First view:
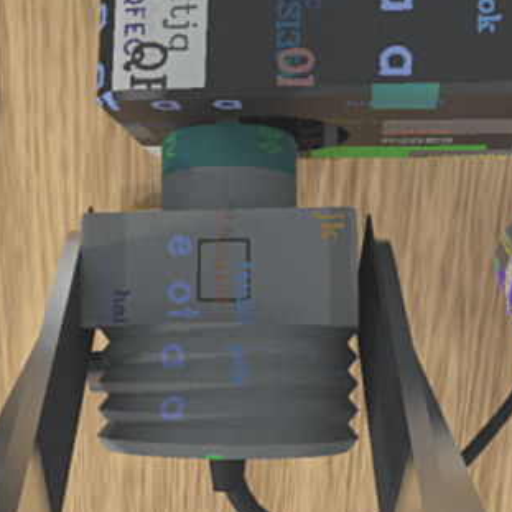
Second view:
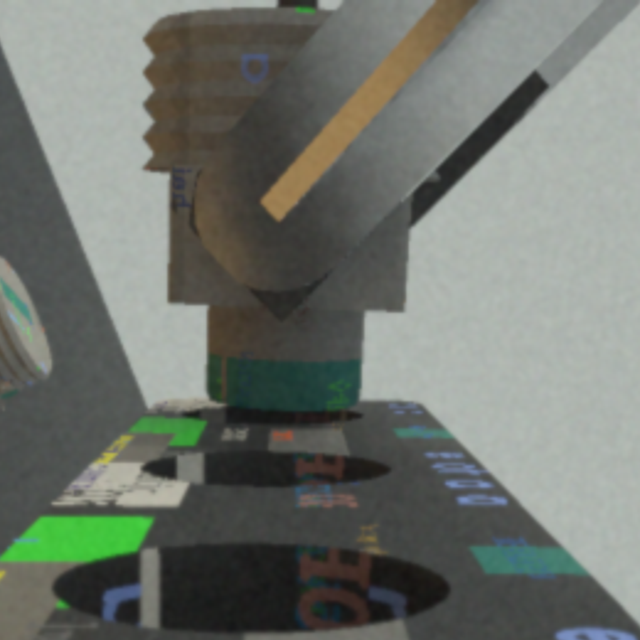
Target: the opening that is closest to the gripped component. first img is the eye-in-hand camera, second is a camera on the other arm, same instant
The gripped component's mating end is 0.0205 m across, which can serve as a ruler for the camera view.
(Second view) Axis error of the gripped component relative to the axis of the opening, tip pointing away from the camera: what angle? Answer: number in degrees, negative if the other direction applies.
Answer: 2
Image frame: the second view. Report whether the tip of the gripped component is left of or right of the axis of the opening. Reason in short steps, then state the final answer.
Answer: Tip at (282, 400), opening at (272, 414)
Gap along the axis ≈ 1.1 mm
Pushed straight in, it lands at (282, 409)
Its miss has a component of 10.2 px right
Scale that way ≈ 7.68 px/mm
Offset = 10.2 / 7.68 = 1.3 mm
Final answer: right
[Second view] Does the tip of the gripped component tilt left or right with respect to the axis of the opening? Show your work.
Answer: Tip at (282, 400)
30 mm back along its center line: (291, 163)
If it were straight, that would be at (285, 163)
The difference has a component of 6.6 px right
At about 7.88 px/mm, that's 6.6 / 7.88 = 0.8 mm
Its rear end leans asin(0.8 / 30) = 2° that way, so its tip points left
Final answer: left
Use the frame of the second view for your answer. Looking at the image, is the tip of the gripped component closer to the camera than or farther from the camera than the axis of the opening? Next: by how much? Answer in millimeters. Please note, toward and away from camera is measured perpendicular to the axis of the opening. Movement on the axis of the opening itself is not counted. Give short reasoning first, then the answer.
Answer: The second view: tip at (282, 400), opening at (272, 414)
The first view: tip at (229, 141), opening at (271, 135)
Let g be the gap along the axis, d the offset away from the second view's camera, and s the offset to the right in the second view
s ≈ 1.3 mm
In the second view it looks 1.8 mm out along the axis: 0.99 g + 0.1 d = 1.8
In the first view it looks -6.4 mm across the axis (right is positive): -0.99 d - 0.12 s = -6.4
Solving: g = 1.2 mm, d = 6.3 mm
Final answer: farther, 6.3 mm
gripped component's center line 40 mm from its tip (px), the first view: (227, 409)
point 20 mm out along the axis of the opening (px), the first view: (268, 267)
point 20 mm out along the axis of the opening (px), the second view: (273, 253)
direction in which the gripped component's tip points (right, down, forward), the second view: [-0.04, 0.97, 0.26]
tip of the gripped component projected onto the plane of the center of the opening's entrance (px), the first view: (229, 134)
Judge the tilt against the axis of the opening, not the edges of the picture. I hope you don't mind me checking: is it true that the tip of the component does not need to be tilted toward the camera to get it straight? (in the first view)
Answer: No
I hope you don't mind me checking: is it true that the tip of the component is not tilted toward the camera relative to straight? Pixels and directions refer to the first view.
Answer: Yes
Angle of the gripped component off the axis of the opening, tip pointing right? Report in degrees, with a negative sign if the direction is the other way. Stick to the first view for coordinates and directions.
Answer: -1
